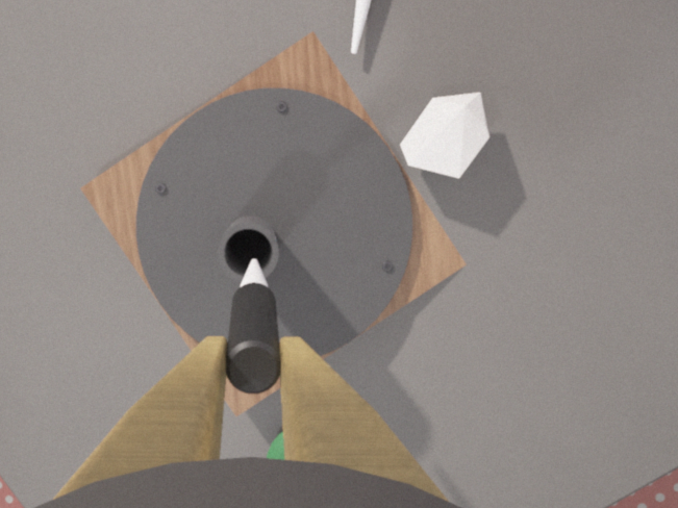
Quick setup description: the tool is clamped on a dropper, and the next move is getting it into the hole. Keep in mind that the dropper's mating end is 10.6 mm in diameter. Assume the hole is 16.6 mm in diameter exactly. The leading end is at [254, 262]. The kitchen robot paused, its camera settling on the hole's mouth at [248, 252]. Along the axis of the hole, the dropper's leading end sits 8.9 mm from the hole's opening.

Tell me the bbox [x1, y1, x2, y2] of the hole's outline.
[224, 228, 272, 276]

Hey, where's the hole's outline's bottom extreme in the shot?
[248, 276]

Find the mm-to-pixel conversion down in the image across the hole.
2.9

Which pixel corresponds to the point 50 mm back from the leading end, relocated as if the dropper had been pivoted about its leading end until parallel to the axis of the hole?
[253, 279]

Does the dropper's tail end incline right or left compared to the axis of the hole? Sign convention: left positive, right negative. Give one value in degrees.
0

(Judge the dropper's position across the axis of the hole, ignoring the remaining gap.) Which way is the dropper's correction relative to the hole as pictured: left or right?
Left

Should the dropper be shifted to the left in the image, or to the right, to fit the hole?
It should be shifted to the left.

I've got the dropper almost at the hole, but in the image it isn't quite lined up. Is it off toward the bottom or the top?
bottom

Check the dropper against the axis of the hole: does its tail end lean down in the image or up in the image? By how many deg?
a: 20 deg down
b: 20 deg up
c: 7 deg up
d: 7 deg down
d

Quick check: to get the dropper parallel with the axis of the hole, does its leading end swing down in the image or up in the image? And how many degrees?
down, 7 deg
